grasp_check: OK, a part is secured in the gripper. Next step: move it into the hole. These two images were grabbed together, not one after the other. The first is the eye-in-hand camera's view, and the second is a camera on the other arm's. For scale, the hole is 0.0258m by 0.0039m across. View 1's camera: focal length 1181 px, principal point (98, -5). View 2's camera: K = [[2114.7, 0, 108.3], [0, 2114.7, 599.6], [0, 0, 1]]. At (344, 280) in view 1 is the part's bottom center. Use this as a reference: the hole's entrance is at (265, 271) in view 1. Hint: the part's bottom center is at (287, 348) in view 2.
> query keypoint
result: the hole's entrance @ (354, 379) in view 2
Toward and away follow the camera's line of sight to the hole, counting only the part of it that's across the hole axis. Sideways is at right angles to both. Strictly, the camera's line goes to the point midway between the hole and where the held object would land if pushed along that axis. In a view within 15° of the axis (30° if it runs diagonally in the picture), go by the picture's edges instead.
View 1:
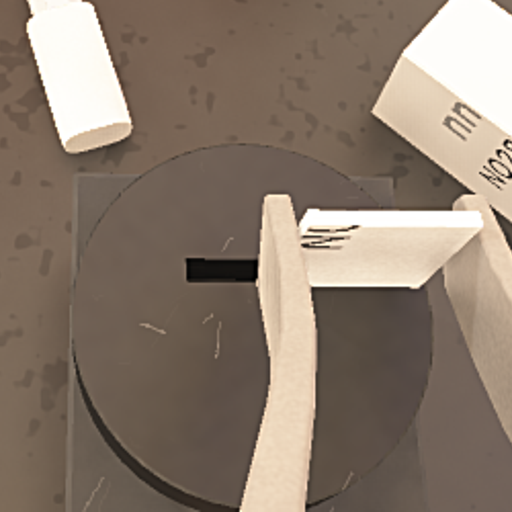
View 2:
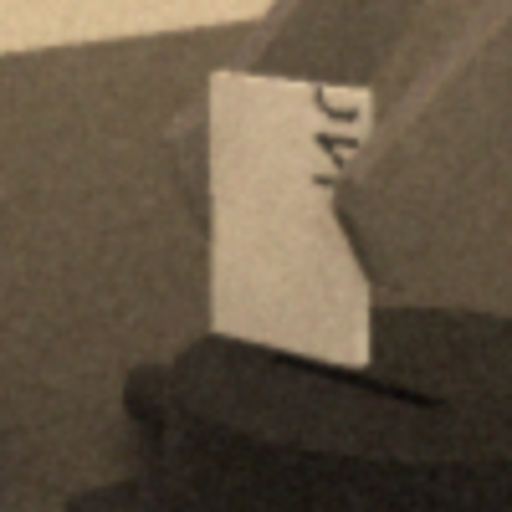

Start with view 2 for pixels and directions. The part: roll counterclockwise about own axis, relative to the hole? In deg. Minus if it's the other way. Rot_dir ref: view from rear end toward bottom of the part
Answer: 0.7

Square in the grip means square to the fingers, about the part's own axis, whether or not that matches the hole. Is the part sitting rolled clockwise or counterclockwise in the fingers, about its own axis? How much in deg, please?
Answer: 0.0 deg

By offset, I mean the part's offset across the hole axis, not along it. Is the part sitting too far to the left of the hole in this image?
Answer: Yes

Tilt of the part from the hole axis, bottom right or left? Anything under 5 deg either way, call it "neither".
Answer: neither

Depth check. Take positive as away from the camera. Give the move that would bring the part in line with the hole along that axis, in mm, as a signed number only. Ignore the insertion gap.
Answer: -9.6

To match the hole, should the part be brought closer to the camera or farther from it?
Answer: Closer

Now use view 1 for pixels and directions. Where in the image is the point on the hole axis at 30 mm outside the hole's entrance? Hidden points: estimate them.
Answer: (292, 212)

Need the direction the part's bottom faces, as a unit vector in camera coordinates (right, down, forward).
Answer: [-0.04, 0.48, 0.88]

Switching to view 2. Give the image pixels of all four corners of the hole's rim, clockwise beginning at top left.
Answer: (265, 358), (287, 352), (449, 402), (427, 409)

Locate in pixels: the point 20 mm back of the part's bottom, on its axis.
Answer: (288, 185)

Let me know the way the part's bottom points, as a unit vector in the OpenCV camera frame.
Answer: [0.03, 0.92, 0.38]

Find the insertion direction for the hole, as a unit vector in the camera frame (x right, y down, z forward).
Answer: [0.01, 0.91, 0.41]

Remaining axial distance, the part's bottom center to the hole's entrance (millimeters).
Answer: 0.6 mm

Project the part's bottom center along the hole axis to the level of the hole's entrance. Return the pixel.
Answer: (287, 353)

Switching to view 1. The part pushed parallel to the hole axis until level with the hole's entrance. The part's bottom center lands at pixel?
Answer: (343, 281)

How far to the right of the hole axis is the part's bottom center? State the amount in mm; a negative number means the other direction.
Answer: 11.3

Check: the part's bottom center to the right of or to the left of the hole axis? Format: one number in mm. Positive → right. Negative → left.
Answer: 11.3

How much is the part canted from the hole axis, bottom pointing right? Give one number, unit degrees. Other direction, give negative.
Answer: -1.9

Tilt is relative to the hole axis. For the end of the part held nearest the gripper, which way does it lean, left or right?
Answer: right
